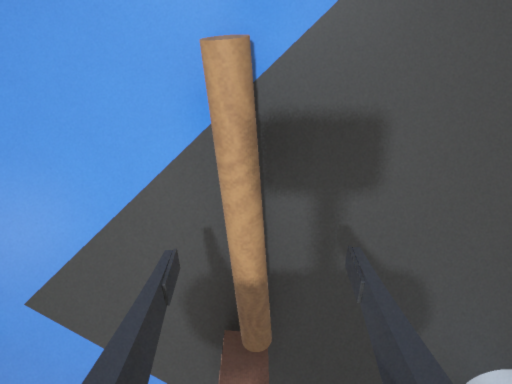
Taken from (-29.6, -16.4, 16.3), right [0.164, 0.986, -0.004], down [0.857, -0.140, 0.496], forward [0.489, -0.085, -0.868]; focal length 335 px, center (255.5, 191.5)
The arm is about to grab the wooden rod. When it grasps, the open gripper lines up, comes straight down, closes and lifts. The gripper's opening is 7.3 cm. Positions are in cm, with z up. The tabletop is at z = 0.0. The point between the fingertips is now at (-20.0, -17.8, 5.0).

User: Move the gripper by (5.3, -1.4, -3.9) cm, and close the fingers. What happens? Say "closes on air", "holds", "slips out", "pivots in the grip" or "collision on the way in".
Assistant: holds
